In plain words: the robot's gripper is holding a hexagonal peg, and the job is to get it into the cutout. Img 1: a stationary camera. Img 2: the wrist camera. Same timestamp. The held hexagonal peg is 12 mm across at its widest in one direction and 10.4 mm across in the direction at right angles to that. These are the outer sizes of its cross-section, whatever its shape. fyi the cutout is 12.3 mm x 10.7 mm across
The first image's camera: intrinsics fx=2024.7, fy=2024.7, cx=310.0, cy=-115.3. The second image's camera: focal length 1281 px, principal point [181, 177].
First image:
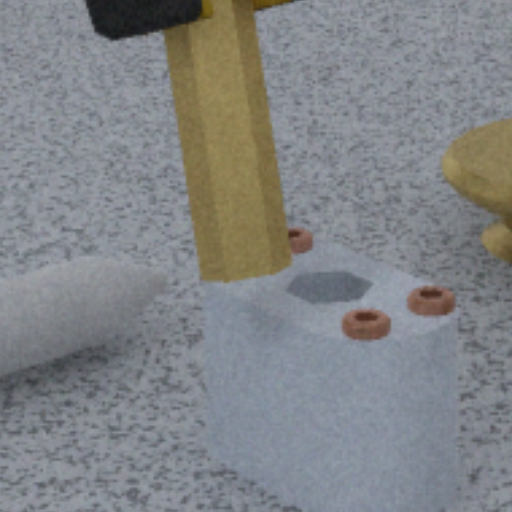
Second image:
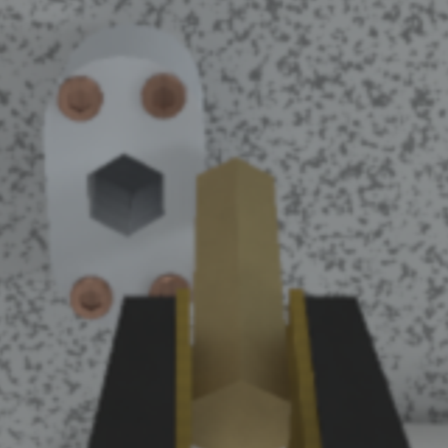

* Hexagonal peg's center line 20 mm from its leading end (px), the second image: [236, 283]
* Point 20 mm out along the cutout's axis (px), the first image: [326, 144]
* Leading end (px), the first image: [247, 272]
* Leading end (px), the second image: [234, 194]
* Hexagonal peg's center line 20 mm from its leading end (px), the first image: [223, 118]
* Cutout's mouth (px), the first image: [328, 286]
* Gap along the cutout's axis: 6.5 mm
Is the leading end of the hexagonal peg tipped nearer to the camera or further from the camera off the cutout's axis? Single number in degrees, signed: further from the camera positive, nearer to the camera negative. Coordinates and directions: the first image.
-13
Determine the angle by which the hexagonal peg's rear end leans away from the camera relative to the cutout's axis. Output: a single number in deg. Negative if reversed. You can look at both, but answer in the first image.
13
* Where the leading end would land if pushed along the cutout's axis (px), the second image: [233, 180]
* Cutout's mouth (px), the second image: [125, 195]
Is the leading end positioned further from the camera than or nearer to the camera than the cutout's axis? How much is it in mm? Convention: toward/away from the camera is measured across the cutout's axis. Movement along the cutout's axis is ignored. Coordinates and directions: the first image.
Nearer, 10.7 mm
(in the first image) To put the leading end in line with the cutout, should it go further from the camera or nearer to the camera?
Further
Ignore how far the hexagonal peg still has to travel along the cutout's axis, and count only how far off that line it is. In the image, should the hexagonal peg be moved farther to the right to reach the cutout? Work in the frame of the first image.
Yes
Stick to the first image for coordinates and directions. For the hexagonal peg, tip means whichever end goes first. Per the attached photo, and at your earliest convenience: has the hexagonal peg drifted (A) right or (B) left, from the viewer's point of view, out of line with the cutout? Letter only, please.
B
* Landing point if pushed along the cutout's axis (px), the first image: [248, 320]
